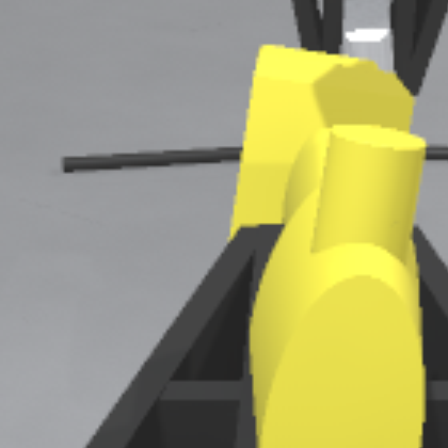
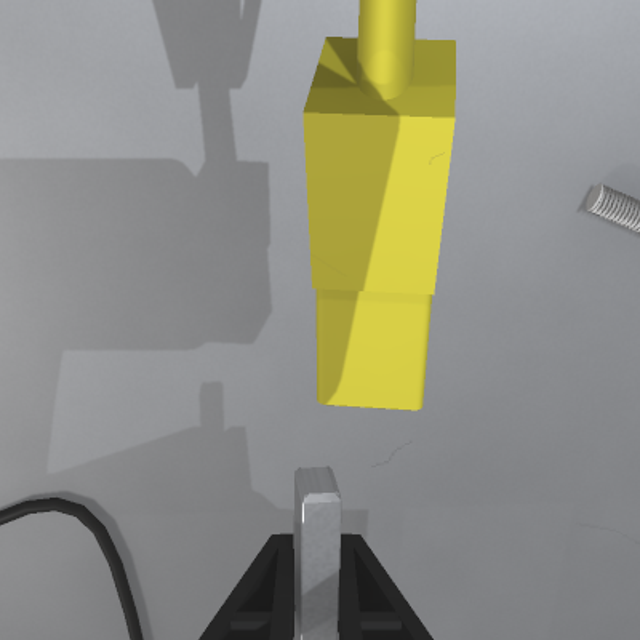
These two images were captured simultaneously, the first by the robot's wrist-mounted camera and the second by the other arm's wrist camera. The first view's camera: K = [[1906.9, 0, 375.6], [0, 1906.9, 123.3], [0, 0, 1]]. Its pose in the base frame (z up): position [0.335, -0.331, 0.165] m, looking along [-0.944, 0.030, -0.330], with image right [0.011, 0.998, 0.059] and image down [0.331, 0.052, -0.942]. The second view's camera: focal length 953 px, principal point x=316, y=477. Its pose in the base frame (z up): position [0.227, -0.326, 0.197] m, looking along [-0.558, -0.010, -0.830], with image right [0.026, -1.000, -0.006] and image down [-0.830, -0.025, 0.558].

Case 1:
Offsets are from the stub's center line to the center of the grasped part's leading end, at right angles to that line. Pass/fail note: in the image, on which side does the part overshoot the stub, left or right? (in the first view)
Left
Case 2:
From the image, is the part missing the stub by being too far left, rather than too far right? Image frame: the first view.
Yes
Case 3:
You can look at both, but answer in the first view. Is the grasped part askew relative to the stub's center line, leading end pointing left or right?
Left
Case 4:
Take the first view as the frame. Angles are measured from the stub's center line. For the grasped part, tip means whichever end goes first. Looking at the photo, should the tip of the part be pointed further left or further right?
It should be pointed further right.
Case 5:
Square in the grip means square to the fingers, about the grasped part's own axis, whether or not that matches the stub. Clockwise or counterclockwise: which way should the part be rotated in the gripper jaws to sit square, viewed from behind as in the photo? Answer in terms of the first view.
Counterclockwise
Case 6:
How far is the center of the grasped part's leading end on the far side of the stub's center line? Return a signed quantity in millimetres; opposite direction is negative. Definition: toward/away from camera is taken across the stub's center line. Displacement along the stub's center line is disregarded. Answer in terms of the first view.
+0.2
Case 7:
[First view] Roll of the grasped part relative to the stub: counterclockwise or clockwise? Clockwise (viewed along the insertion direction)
Clockwise
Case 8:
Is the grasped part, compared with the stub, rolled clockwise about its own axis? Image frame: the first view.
Yes
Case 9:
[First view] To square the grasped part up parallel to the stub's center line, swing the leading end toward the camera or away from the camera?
Toward
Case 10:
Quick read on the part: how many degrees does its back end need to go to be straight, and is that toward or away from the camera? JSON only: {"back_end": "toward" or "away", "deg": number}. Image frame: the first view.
{"back_end": "away", "deg": 12.8}
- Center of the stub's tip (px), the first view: x=370, y=68
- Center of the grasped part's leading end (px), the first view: x=308, y=126
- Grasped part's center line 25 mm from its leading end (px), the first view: x=314, y=189
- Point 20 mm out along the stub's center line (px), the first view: x=374, y=159
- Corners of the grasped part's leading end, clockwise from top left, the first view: x=259, y=42, x=379, y=60, x=355, y=207, x=237, y=190
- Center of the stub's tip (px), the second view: x=317, y=480
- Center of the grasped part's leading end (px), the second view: x=373, y=369
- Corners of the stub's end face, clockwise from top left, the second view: x=297, y=466, x=329, y=465, x=338, y=493, x=304, y=495
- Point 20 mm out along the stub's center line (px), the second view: x=320, y=300
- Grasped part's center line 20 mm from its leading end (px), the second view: x=380, y=182
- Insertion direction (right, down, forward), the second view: [-0.01, 0.87, 0.50]
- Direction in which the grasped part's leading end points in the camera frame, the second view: [0.01, 0.73, 0.68]
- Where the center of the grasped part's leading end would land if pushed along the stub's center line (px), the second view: x=368, y=478
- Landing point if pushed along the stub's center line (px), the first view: x=310, y=71
